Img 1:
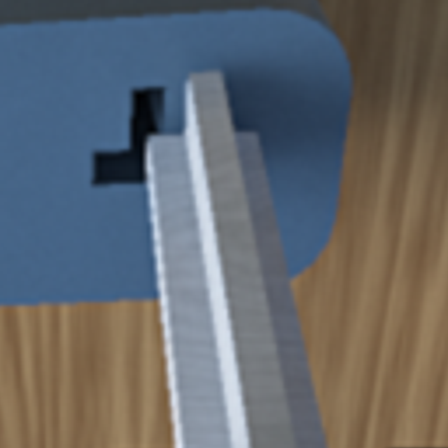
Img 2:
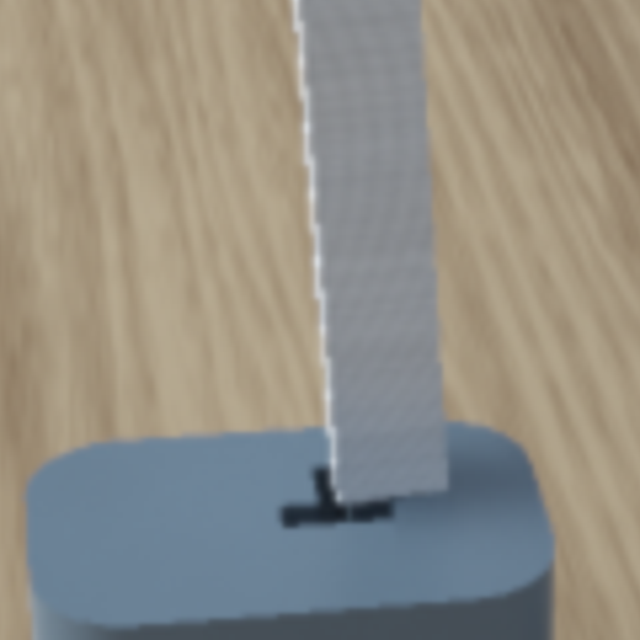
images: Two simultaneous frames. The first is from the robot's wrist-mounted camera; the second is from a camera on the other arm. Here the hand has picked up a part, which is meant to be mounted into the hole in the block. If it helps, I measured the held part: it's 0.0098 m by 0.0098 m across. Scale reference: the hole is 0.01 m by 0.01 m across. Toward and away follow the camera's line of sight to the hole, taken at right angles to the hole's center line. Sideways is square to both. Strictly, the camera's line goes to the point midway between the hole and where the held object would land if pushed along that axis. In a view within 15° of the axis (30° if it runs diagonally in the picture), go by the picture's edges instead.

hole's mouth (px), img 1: [146, 136]
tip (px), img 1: [202, 116]
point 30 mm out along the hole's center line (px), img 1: [190, 315]
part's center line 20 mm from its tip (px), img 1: [222, 236]
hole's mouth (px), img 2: [333, 494]
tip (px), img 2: [386, 473]
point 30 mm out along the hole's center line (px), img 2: [329, 189]
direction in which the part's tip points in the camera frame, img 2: [0.00, 0.85, 0.53]
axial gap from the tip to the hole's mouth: 0.6 mm
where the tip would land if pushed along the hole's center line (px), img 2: [386, 478]
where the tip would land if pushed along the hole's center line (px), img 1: [201, 113]

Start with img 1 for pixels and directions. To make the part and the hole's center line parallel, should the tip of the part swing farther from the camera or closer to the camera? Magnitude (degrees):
1 deg farther

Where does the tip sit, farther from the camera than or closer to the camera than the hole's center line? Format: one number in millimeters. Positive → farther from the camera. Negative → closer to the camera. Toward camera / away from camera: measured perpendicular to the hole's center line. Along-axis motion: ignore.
-0.6

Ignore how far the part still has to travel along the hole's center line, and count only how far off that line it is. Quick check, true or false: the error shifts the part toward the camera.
True

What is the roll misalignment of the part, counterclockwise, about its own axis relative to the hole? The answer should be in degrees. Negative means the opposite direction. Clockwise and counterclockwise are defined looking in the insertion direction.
1

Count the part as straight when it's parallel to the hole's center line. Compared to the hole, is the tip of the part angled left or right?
Right.

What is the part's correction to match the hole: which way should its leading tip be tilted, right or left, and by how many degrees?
Left, 4 degrees

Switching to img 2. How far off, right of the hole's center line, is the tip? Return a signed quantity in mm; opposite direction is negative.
4.7
